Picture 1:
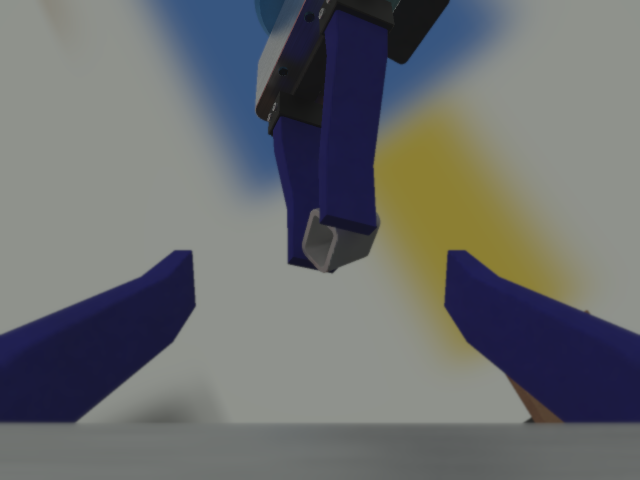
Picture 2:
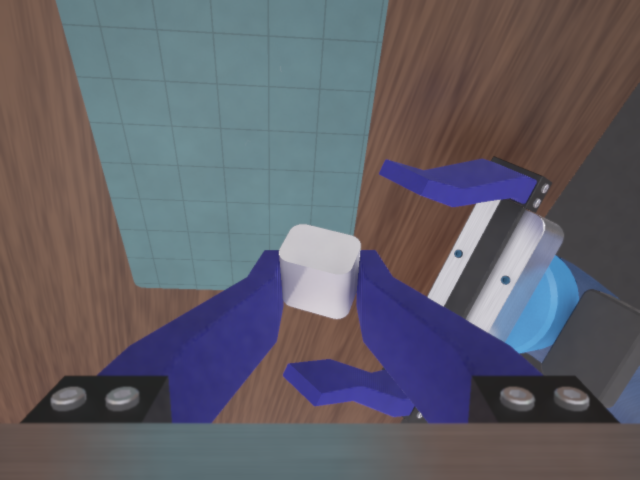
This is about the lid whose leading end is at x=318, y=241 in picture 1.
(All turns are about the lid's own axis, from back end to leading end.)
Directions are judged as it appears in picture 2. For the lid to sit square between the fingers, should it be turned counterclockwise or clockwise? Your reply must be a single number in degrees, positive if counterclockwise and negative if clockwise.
19.2
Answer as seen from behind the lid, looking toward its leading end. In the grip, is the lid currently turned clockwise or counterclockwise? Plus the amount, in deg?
Clockwise, 19.2°
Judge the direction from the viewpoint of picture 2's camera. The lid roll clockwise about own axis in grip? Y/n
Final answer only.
Yes
